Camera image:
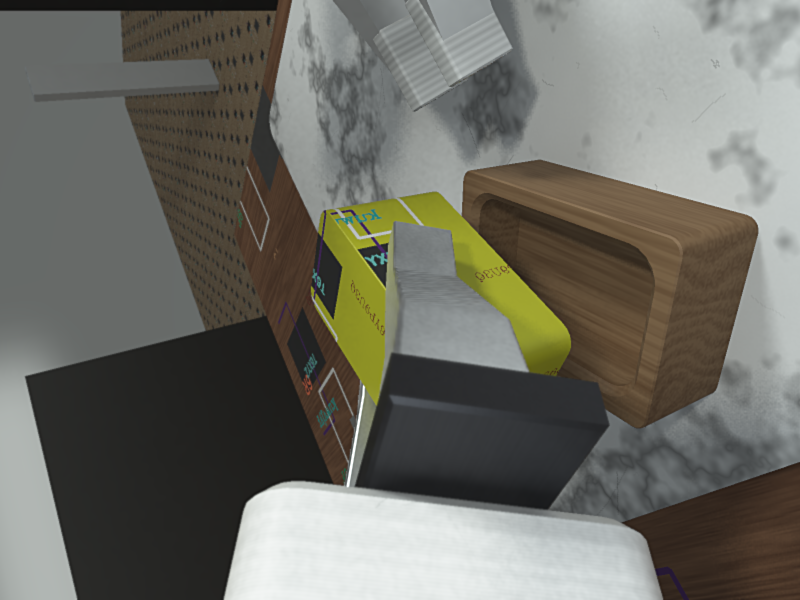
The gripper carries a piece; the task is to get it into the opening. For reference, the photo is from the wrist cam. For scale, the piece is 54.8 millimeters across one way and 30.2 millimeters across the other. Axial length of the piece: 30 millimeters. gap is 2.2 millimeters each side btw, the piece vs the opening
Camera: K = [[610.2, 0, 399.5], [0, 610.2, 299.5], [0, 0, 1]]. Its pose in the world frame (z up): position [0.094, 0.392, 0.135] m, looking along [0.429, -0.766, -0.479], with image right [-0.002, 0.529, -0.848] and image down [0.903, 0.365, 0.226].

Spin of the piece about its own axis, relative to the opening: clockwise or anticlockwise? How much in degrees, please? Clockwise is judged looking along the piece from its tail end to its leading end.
Clockwise, 21 degrees
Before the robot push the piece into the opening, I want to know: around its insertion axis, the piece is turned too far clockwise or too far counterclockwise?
Too far clockwise
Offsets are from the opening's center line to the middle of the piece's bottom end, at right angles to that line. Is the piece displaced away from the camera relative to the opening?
No
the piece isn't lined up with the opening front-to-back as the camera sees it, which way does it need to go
back, away from the camera
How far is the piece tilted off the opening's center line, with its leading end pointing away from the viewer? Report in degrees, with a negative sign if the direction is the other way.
0
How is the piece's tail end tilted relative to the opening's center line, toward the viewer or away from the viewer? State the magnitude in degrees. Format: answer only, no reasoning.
0 degrees
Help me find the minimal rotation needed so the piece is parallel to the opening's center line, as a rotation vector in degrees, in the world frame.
[0, 0, 0]
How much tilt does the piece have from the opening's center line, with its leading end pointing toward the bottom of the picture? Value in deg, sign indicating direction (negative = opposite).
0
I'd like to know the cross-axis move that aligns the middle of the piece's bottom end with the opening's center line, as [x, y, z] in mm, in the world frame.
[2.0, -0.9, 0.0]
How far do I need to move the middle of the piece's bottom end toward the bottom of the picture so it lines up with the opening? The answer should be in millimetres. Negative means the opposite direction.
1.2
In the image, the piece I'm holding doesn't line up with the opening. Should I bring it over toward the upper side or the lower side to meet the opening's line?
lower
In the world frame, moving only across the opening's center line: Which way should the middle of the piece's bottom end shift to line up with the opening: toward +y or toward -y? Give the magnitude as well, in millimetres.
-y, 0.9 mm
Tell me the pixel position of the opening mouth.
(543,286)
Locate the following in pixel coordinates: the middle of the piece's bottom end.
(478,300)
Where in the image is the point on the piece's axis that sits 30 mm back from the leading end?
(368,332)
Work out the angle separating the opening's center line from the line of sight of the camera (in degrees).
48 degrees
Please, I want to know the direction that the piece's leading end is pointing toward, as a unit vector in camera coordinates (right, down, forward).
[0.85, -0.23, 0.48]
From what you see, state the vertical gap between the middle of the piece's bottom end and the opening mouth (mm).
22.3 mm
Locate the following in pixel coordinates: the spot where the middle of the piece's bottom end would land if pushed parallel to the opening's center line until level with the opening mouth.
(546,281)
